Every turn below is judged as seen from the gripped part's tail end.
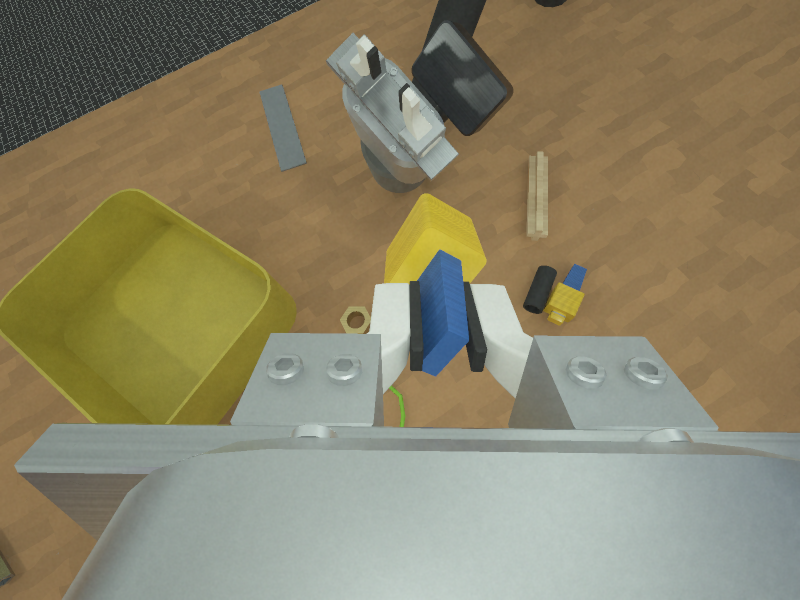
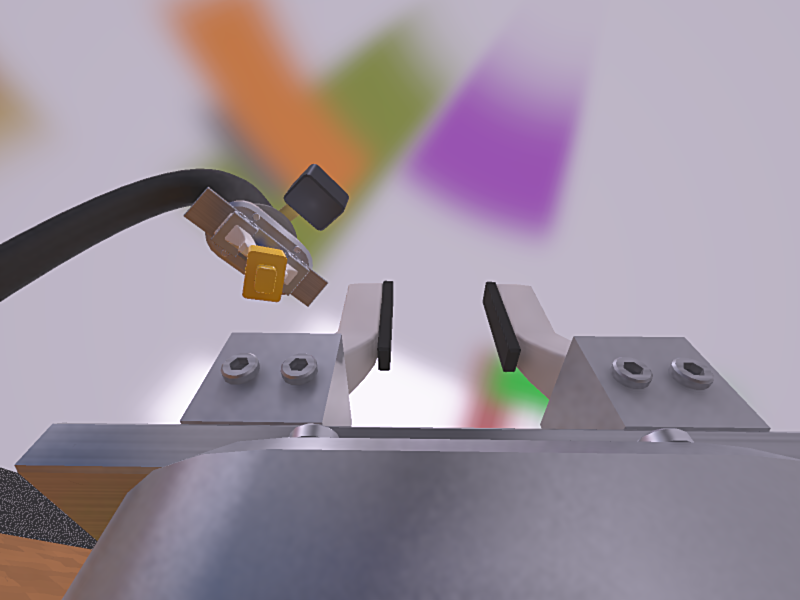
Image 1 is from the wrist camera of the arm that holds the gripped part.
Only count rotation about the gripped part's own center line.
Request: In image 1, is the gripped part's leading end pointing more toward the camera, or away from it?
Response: away
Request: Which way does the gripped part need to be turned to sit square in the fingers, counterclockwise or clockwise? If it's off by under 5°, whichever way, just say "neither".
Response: counterclockwise
